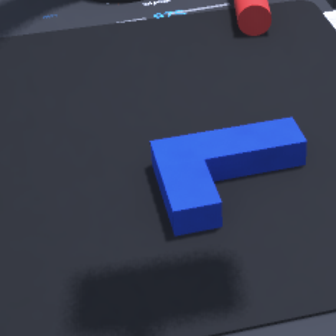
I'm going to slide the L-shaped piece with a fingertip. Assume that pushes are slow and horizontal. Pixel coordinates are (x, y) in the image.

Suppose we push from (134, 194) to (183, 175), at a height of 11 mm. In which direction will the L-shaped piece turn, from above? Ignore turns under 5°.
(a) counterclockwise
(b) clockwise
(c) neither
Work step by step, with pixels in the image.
In the image, it goes mostly right.
The center of mass is at (217, 165).
The push's line passes through the center of mass.
Pushing right, through the center of mass, slides it with almost no turn.
Answer: c
